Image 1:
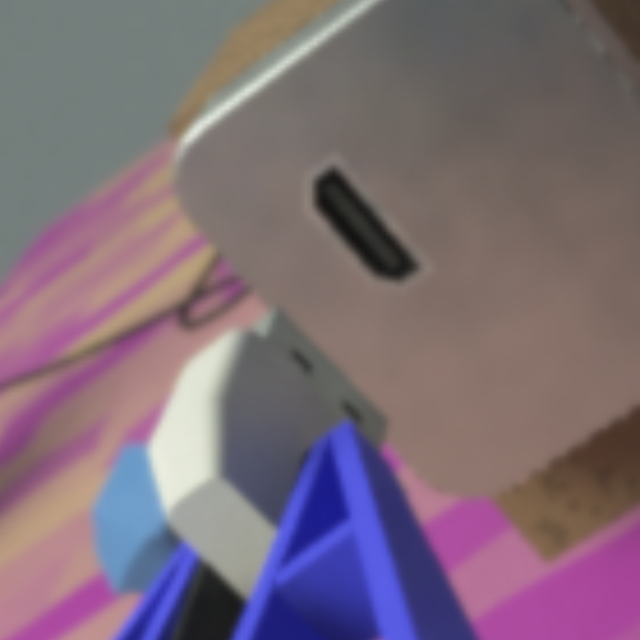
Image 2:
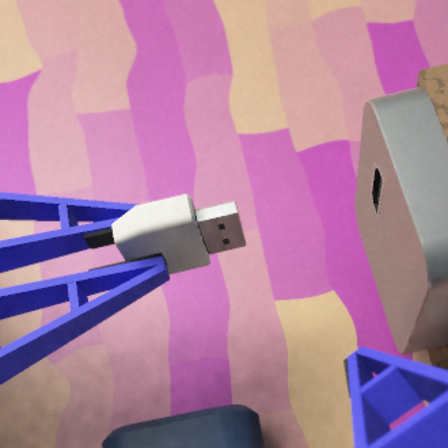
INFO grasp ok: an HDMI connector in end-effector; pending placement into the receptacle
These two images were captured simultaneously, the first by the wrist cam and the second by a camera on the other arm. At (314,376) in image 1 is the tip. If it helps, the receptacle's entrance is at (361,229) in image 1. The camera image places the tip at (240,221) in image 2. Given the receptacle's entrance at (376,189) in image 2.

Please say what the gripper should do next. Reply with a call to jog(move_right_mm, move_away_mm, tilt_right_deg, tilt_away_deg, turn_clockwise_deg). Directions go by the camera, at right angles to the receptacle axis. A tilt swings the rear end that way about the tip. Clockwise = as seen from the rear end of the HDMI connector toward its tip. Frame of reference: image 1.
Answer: jog(0.0, 0.0, 0, 0, 3)
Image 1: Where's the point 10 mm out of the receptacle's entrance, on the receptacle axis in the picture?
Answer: (348,270)
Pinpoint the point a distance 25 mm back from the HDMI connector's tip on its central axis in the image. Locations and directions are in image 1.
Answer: (261,549)
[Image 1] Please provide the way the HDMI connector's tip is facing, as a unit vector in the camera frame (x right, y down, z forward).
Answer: [0.01, -0.33, 0.94]
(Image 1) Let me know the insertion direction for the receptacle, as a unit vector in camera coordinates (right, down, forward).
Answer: [0.01, -0.33, 0.95]
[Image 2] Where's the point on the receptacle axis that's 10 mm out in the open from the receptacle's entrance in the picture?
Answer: (333,199)
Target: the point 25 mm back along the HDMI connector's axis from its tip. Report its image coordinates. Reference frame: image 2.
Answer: (129,247)
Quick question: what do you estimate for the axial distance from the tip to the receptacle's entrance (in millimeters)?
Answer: 31.2 mm
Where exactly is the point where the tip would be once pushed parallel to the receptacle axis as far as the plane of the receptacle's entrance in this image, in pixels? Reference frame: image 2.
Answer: (376,189)
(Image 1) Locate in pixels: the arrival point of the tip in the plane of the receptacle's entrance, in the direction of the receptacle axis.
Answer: (361,228)
